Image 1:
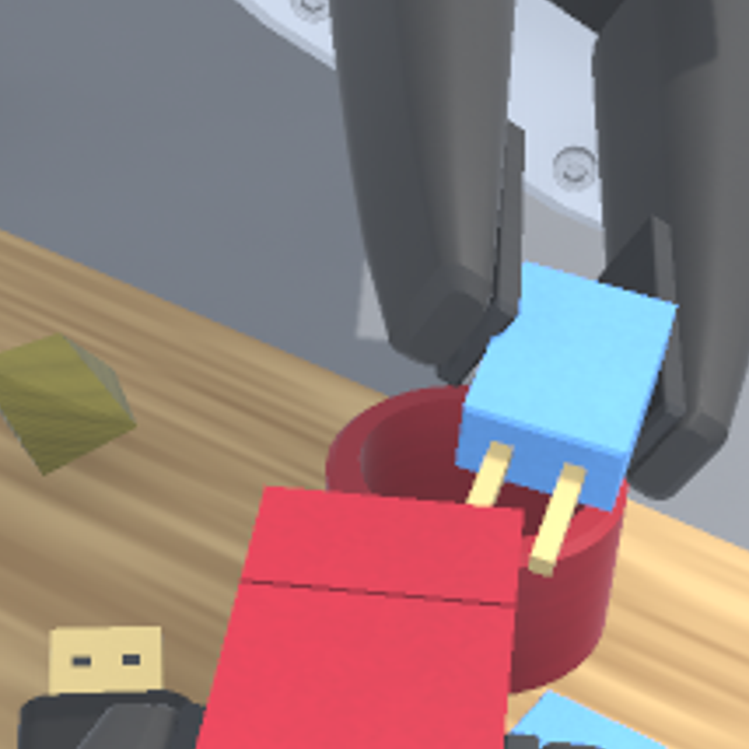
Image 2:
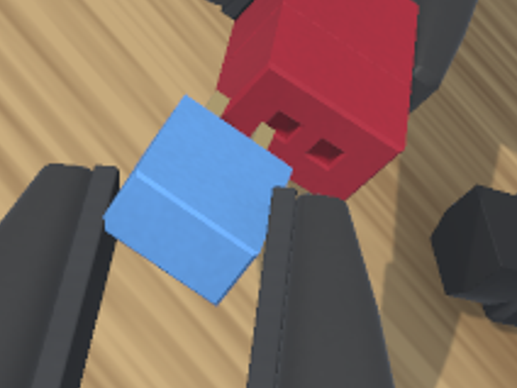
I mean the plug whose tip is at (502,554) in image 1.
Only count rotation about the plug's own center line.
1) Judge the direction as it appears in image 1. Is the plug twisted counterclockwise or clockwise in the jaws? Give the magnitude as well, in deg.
28° counterclockwise
